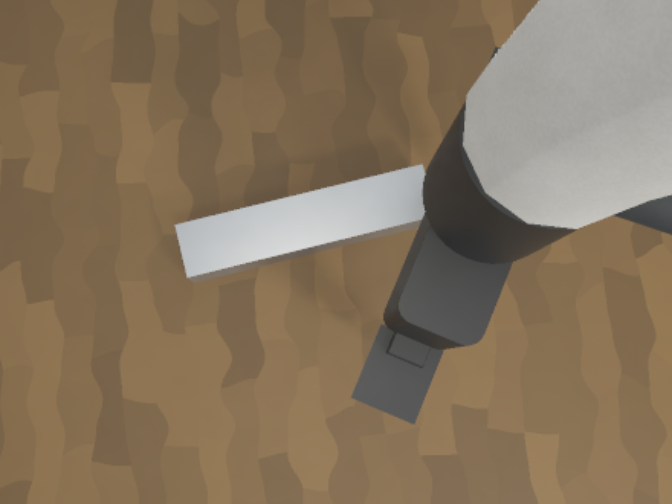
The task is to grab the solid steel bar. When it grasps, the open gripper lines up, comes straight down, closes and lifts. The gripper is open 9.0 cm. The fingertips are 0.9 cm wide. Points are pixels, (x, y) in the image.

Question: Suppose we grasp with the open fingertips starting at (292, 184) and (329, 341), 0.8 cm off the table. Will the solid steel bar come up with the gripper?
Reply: Yes
